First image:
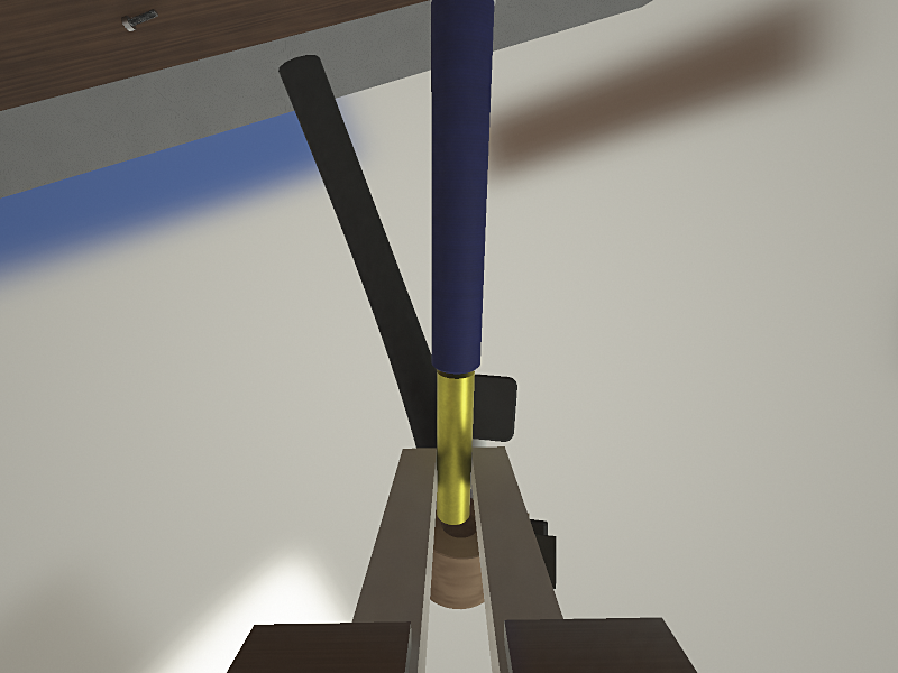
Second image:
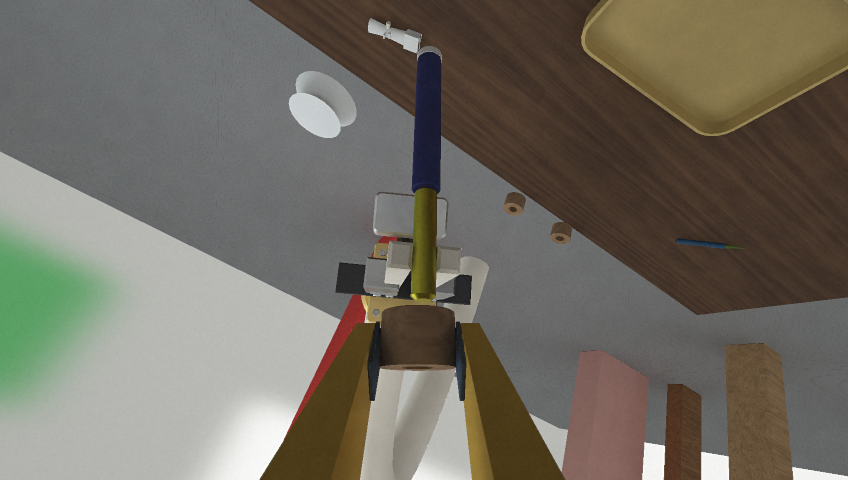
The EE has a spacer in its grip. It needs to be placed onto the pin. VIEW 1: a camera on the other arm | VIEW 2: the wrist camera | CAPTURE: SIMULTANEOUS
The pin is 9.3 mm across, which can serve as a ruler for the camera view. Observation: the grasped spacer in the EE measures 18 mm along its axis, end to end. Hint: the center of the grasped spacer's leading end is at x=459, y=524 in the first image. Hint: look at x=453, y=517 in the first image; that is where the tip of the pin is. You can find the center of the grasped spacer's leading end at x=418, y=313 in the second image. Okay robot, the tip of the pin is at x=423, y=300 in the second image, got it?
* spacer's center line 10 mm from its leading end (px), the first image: x=458, y=550
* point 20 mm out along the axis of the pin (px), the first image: x=452, y=571
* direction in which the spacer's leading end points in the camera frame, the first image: [0.04, -0.95, -0.32]
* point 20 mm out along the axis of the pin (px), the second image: x=421, y=357
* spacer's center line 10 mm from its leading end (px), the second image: x=417, y=342
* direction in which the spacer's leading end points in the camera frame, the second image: [0.00, -0.92, 0.39]
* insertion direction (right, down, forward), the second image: [0.02, -0.91, 0.41]
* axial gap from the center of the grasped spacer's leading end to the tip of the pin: 5.5 mm
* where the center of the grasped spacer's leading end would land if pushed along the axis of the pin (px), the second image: x=418, y=297
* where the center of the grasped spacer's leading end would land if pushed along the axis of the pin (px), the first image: x=460, y=508
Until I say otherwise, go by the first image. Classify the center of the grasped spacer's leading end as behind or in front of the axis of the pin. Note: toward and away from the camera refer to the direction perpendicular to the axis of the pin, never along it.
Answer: behind
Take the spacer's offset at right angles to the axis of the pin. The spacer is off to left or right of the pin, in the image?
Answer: Right
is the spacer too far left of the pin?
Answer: no
